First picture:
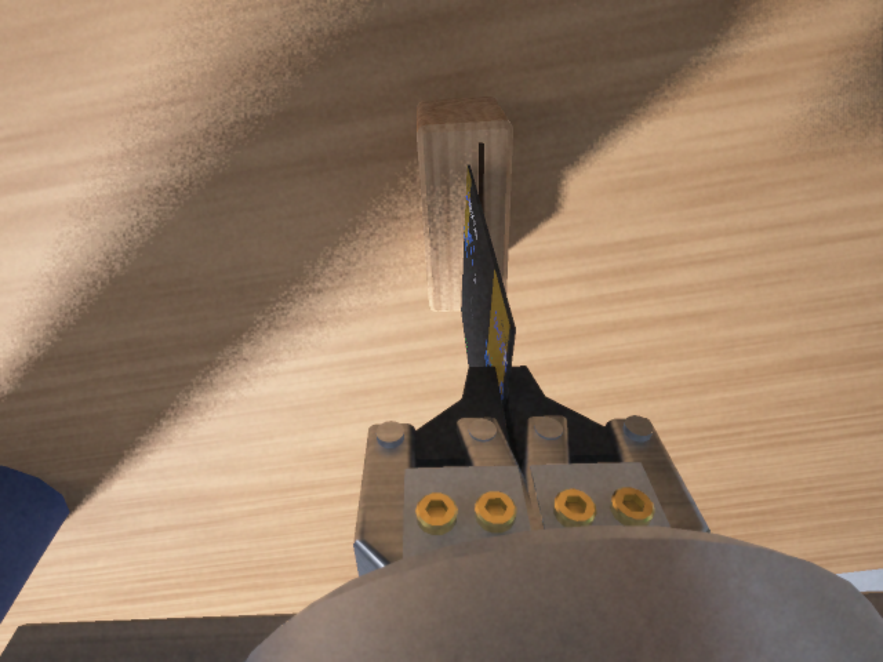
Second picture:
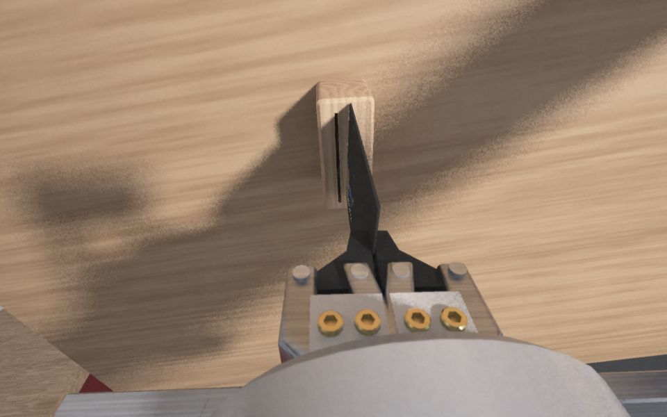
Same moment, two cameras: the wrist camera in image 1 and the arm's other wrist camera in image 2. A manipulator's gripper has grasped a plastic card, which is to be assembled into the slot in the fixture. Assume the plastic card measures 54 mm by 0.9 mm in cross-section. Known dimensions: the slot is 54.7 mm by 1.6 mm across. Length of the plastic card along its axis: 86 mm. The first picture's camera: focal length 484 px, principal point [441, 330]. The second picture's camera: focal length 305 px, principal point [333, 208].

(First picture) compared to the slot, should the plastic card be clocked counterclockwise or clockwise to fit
counterclockwise

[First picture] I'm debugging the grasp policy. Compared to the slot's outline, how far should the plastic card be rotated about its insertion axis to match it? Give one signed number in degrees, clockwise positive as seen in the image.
-3.3°

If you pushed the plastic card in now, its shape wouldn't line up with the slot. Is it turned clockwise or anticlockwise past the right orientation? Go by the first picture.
It's turned clockwise past it.

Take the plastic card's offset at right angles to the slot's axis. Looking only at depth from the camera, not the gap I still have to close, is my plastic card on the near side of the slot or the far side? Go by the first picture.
It's on the far side.

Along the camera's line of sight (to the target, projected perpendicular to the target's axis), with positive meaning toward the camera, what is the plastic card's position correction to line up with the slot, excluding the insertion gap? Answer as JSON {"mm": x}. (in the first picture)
{"mm": 4.3}

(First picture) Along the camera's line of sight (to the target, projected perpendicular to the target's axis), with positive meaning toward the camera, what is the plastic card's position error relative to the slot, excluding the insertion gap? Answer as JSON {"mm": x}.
{"mm": -4.3}

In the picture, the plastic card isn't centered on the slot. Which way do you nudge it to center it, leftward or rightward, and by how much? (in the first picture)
Rightward, 6.5 mm

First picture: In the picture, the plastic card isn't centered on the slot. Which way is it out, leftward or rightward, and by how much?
Leftward, 6.5 mm
